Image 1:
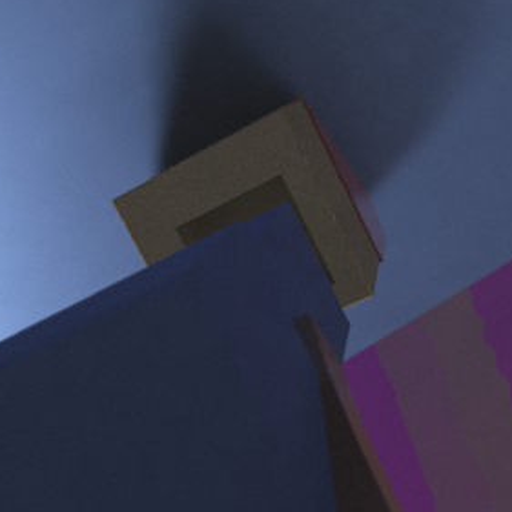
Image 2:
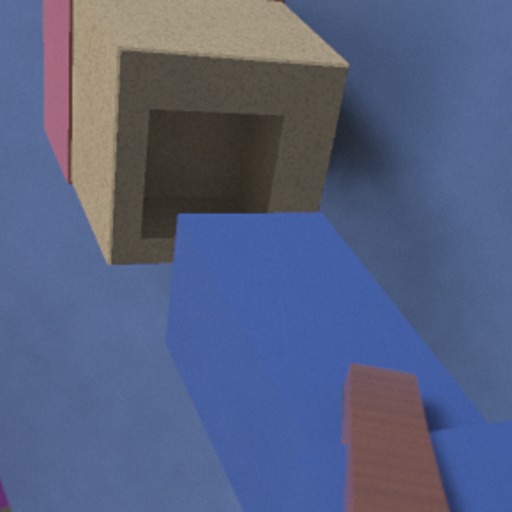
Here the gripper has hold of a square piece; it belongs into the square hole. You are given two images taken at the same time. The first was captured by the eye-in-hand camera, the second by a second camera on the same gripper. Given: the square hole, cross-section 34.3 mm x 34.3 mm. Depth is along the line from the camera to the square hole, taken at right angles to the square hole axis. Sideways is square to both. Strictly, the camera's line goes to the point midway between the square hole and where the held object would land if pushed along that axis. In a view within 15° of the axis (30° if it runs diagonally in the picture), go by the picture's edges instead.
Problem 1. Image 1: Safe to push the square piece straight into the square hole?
Not yet. Move the square piece 7 mm left and 1 mm toward the top of the picture. Then push it straight in.
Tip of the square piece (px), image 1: (258, 292)
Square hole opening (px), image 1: (254, 255)
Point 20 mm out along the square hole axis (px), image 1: (242, 271)
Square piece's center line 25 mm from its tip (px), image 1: (239, 320)
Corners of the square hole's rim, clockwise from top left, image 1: (175, 228), (280, 173), (335, 283), (230, 332)
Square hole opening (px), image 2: (211, 178)
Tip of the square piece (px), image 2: (242, 278)
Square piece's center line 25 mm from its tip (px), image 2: (281, 343)
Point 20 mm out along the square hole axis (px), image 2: (236, 216)
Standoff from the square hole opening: 38 mm
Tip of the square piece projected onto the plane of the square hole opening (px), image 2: (193, 199)
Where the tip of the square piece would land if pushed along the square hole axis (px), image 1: (279, 259)

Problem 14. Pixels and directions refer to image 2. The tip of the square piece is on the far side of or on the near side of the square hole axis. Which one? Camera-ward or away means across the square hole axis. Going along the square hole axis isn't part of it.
Far side

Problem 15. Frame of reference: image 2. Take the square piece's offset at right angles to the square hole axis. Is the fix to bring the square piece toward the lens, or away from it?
Toward the lens, 2 mm.
